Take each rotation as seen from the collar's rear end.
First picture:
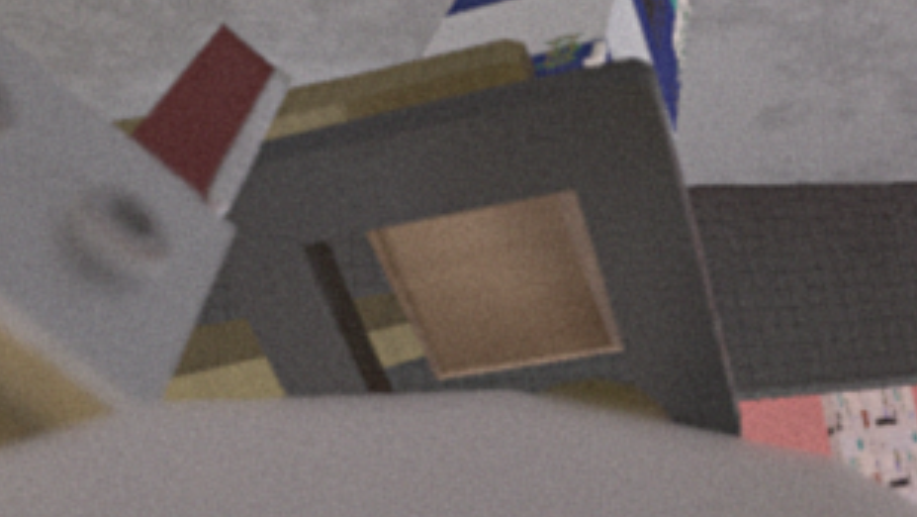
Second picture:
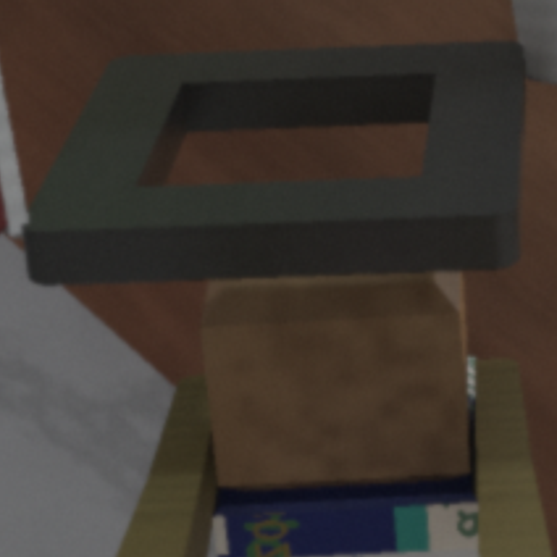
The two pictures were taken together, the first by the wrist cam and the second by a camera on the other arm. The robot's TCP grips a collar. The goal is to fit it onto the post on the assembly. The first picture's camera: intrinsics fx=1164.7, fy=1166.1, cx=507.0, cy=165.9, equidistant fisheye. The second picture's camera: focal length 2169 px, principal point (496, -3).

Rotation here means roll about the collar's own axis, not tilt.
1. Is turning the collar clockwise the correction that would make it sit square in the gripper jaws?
No
